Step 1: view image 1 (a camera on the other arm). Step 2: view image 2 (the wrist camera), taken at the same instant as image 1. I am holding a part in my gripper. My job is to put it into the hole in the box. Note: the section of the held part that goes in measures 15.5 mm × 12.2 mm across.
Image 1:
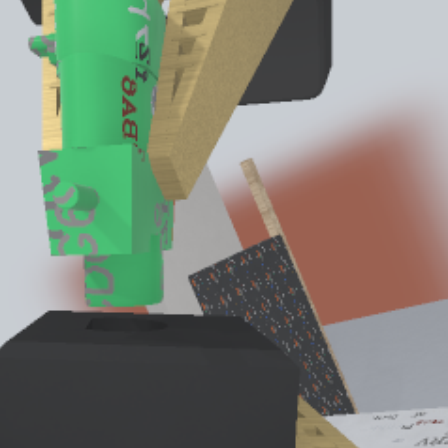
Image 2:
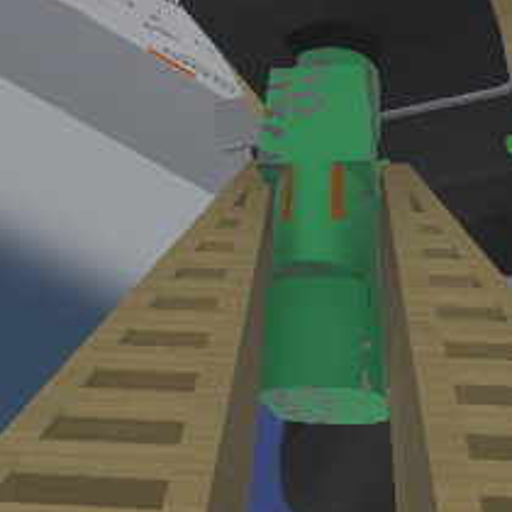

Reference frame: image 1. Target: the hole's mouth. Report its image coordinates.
[119, 324]

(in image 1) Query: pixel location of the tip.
[120, 302]

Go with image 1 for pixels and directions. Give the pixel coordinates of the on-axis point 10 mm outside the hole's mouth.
[120, 268]

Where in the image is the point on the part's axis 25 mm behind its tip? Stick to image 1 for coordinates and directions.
[116, 159]

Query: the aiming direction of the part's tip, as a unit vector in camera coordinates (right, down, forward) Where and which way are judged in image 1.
[0.03, 0.99, 0.11]

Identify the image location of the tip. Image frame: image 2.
[330, 73]

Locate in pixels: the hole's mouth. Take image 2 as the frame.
[328, 54]

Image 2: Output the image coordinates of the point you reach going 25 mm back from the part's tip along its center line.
[328, 218]

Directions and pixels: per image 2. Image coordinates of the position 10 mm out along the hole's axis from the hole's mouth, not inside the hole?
[331, 105]

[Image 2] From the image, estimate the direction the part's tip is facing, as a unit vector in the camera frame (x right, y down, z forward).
[0.04, -0.84, 0.54]

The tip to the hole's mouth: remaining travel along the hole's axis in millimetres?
4 mm

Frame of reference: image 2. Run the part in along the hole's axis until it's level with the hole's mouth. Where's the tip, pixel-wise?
[329, 54]

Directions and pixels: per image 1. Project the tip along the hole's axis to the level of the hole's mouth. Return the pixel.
[119, 324]

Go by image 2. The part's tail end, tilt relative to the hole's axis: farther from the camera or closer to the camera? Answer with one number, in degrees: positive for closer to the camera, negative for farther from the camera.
-1

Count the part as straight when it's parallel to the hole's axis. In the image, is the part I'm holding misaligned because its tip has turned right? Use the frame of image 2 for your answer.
Yes

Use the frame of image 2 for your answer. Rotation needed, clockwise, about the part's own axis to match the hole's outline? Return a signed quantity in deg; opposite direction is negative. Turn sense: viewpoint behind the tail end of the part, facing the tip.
-13

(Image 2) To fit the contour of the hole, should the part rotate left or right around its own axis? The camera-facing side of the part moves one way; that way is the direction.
left
